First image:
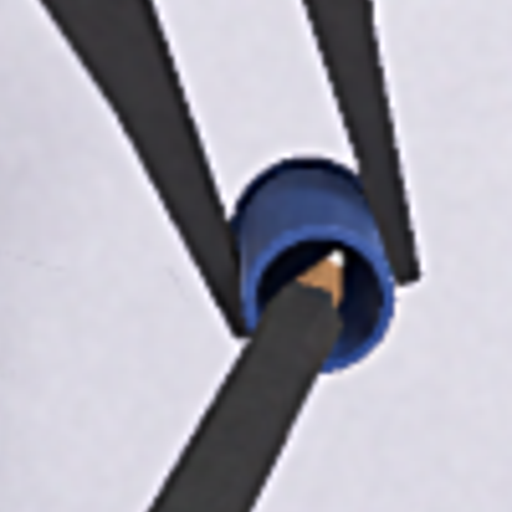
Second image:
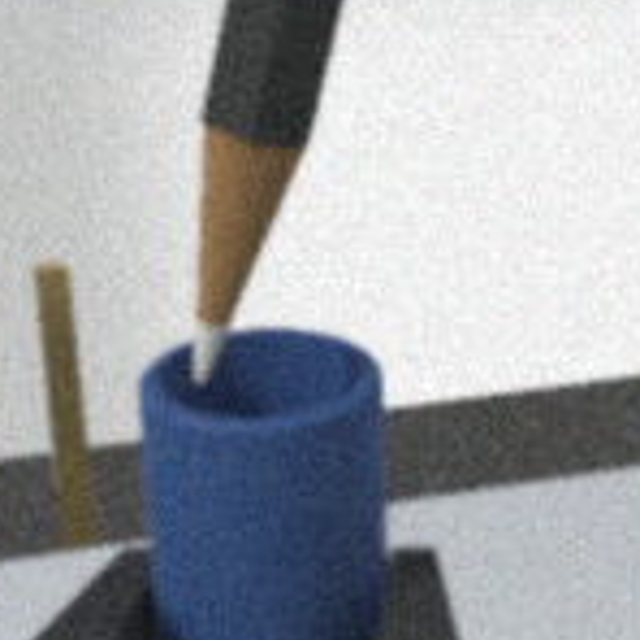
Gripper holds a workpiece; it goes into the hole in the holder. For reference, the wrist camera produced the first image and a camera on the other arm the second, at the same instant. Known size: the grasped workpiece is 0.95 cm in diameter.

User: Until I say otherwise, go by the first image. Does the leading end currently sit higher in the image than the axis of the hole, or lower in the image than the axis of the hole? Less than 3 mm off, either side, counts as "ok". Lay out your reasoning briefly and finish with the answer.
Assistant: Leading end at [336, 255], hole at [318, 300]
Gap along the axis ≈ 1.9 mm
Pushed straight in, it lands at [336, 252]
Its miss has a component of 48.4 px up in the image
Scale that way ≈ 7.53 px/mm
Offset = 48.4 / 7.53 = 6.4 mm
Answer: Higher
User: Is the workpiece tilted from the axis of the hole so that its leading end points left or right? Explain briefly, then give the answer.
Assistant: Leading end at [336, 255]
50 mm back along its center line: [251, 415]
If it were straight, that would be at [361, 368]
The difference has a component of 109.0 px left
At about 9.36 px/mm, that's 109.0 / 9.36 = 11.6 mm
Its tail end leans asin(11.6 / 50) = 13° that way, so its leading end points right
Answer: Right
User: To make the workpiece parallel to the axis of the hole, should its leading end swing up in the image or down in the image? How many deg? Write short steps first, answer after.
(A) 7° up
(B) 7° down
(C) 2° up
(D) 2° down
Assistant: Leading end at [336, 255]
50 mm back along its center line: [251, 415]
If it were straight, that would be at [361, 368]
The difference has a component of 51.8 px down in the image
At about 8.94 px/mm, that's 51.8 / 8.94 = 5.8 mm
Its tail end leans asin(5.8 / 50) = 7° that way, so its leading end points up in the image
Answer: B
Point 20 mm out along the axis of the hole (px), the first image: [326, 343]
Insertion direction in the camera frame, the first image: [0.00, -0.35, 0.94]
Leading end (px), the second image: [199, 379]
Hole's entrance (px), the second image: [261, 372]
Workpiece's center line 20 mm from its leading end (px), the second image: [254, 139]
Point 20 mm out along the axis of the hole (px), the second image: [249, 136]
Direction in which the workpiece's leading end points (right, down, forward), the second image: [-0.26, 0.91, 0.33]
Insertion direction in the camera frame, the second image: [0.00, 0.93, 0.37]
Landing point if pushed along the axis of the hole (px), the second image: [201, 401]
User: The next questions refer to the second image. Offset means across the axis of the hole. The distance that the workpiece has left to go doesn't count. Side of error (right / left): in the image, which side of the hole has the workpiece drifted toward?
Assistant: Left
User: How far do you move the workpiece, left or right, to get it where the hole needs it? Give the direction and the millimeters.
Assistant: 4.9 mm right
